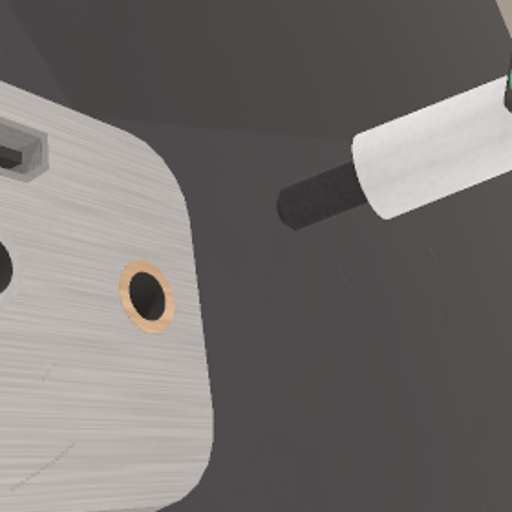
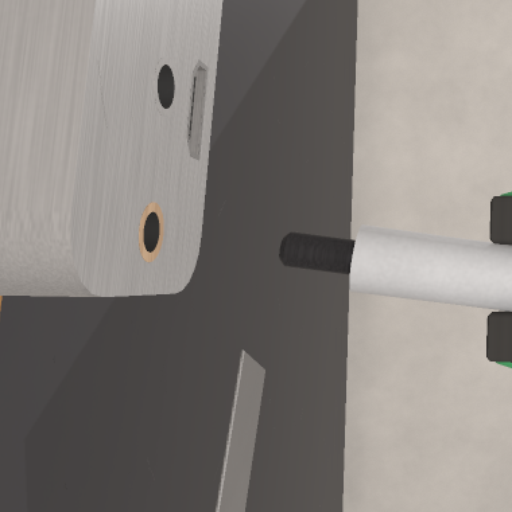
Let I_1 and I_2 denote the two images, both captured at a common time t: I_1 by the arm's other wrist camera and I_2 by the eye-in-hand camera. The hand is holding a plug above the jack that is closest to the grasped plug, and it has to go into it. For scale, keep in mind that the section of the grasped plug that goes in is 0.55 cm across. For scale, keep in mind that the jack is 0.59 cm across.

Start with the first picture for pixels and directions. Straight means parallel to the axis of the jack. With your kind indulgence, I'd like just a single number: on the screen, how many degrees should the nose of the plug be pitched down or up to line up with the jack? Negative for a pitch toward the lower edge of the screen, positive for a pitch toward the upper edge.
-4°
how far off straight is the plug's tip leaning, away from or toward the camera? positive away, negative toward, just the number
-5°
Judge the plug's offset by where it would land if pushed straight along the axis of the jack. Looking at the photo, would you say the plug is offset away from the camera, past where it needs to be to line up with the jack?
Yes
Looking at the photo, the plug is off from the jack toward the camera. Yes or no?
No
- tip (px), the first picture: (284, 211)
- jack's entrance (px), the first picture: (147, 296)
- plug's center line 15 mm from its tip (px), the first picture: (405, 163)
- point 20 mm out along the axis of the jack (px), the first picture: (302, 223)
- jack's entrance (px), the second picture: (151, 232)
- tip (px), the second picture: (282, 248)
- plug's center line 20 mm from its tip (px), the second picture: (415, 265)
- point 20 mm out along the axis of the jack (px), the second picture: (298, 237)
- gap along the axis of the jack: 17 mm
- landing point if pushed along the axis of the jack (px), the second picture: (159, 244)
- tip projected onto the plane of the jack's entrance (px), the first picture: (154, 272)
